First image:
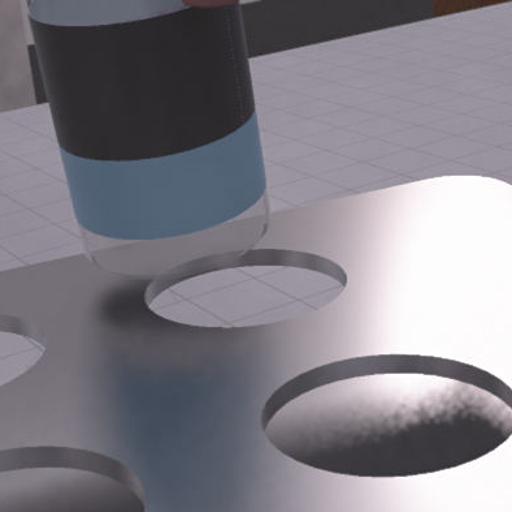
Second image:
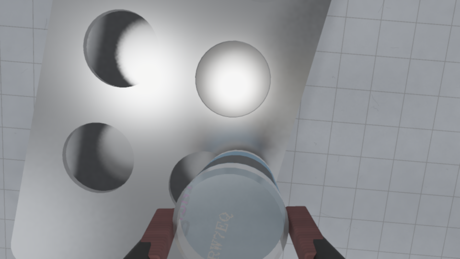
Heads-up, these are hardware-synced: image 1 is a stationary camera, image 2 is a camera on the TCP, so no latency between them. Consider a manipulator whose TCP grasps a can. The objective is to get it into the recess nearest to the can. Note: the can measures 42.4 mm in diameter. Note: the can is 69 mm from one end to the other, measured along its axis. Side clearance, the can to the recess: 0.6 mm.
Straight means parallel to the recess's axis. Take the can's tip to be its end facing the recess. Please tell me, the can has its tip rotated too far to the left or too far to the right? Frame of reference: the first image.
Too far to the right.
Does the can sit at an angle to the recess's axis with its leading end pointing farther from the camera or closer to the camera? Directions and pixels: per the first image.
Farther
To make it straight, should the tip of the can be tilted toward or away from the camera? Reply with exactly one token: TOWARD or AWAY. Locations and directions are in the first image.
TOWARD
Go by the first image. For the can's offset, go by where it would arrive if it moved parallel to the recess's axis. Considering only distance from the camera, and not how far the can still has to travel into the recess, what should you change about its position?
Move it closer to the camera
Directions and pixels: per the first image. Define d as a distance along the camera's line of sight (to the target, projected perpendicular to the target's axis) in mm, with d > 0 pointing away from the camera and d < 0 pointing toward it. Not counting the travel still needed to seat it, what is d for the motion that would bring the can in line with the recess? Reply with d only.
-15.4
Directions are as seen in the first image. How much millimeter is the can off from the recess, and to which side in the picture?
13.4 mm to the left
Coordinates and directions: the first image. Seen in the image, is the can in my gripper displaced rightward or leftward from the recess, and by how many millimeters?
Leftward, 13.4 mm
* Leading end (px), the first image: (178, 237)
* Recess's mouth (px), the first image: (245, 285)
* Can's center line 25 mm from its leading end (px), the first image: (158, 132)
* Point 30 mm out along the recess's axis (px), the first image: (232, 149)
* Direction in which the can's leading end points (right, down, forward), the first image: [0.14, 0.86, 0.49]
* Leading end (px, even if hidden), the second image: (237, 185)
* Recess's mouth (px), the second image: (204, 186)
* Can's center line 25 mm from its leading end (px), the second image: (235, 196)
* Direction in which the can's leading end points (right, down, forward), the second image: [0.08, -0.04, 1.00]
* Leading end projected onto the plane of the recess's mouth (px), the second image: (237, 182)
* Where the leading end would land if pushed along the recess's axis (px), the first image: (182, 266)
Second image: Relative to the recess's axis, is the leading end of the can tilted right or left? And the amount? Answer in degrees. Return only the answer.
4 deg right
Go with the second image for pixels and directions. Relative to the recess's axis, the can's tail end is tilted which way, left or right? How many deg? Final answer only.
4 deg left
